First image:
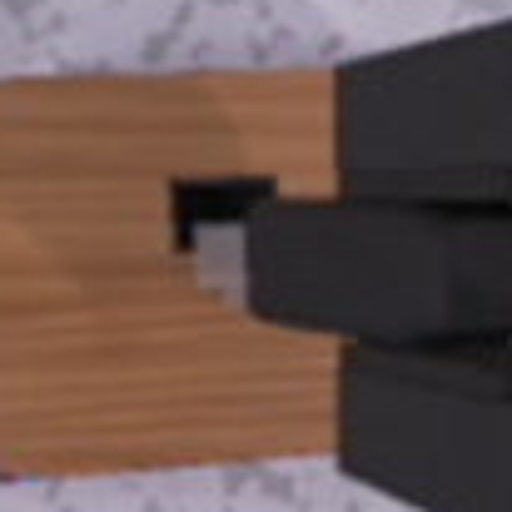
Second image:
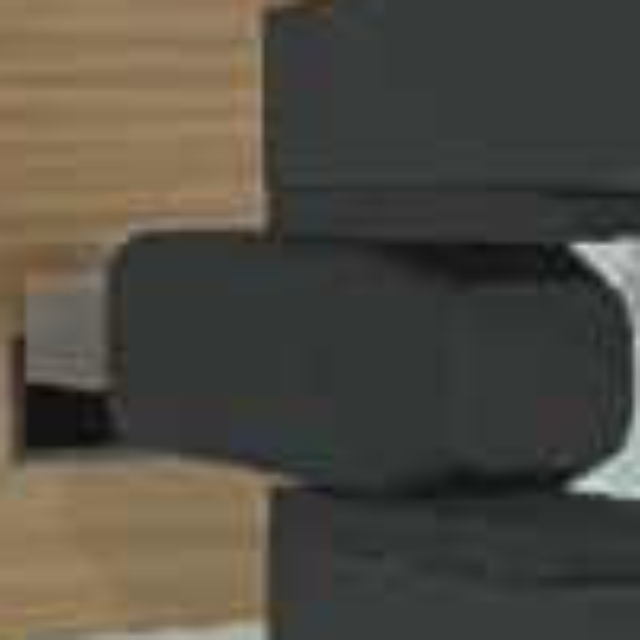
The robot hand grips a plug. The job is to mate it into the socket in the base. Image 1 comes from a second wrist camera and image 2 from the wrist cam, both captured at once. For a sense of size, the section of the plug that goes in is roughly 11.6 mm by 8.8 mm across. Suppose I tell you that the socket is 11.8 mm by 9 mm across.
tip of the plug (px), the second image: [106, 325]
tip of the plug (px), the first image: [244, 255]

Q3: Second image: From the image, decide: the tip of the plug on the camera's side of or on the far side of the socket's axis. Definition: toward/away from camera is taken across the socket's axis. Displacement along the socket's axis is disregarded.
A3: camera's side

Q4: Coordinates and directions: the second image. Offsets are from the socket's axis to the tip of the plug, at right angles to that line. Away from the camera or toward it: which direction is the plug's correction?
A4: Away from the camera.
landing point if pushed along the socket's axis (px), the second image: [93, 321]

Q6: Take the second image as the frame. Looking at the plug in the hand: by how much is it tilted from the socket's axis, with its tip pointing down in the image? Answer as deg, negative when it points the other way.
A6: 5

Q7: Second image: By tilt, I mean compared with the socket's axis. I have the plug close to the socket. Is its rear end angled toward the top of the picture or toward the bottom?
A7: Top
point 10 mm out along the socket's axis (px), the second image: [176, 420]
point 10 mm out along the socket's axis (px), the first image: [265, 205]
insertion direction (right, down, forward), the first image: [-0.28, 0.11, 0.95]
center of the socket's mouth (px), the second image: [106, 394]
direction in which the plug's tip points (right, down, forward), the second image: [-0.28, -0.01, 0.96]
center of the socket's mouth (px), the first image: [225, 213]

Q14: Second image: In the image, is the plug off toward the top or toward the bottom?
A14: Top

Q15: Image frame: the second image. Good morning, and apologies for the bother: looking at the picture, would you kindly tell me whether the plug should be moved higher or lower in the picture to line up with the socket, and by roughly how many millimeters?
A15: Lower, by 4.2 mm
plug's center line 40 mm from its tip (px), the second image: [443, 364]
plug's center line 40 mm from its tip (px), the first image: [442, 270]
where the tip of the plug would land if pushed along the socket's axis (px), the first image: [236, 256]

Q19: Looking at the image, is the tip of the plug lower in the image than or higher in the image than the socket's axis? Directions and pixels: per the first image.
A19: lower
